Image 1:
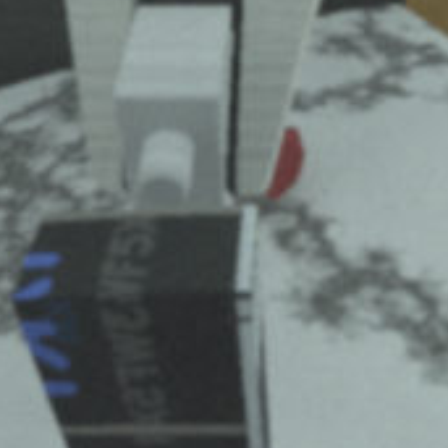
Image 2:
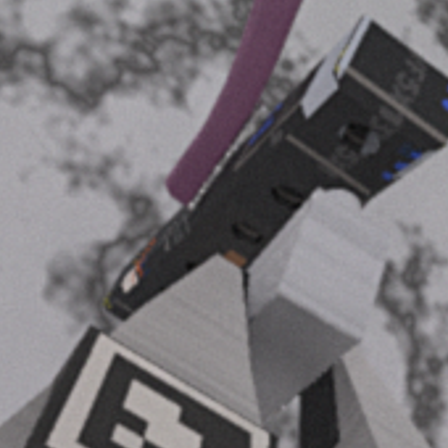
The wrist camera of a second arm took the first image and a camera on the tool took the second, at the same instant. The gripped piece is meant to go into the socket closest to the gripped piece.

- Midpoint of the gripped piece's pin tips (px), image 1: (170, 257)
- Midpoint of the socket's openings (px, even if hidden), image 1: (176, 346)
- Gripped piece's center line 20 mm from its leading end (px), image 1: (183, 161)
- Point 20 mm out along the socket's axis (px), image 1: (191, 249)
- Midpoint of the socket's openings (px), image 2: (321, 171)
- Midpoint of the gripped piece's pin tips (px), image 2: (302, 246)
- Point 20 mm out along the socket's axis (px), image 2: (281, 252)
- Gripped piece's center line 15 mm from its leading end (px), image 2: (278, 306)
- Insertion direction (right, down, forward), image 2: [0.37, -0.75, 0.55]
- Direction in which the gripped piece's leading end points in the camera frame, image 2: [0.28, -0.65, 0.71]
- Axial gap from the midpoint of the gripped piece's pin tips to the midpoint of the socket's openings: 17.1 mm
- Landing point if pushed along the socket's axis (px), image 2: (335, 177)
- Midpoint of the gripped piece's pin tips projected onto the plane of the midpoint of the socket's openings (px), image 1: (154, 341)
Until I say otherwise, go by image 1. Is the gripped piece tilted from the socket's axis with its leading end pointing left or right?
Right
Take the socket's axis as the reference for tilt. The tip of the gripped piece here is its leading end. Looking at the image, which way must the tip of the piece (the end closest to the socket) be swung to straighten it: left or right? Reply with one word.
left
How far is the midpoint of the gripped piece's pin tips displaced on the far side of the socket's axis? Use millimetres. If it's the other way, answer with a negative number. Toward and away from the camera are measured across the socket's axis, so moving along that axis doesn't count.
-0.3
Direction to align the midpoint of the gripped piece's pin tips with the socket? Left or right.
Right
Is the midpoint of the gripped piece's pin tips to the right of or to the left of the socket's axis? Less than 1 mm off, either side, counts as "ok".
Left
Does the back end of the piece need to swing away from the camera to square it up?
Yes
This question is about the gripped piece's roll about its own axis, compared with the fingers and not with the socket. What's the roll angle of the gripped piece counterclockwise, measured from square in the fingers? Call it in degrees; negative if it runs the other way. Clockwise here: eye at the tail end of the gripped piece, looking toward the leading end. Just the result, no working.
1
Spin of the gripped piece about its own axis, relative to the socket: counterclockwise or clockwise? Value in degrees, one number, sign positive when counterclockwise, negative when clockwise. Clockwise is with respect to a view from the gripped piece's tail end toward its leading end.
4
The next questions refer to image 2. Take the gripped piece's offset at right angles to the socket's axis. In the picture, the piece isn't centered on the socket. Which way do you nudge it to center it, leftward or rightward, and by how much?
Leftward, 2.9 mm
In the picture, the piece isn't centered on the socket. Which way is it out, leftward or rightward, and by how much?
Rightward, 2.9 mm
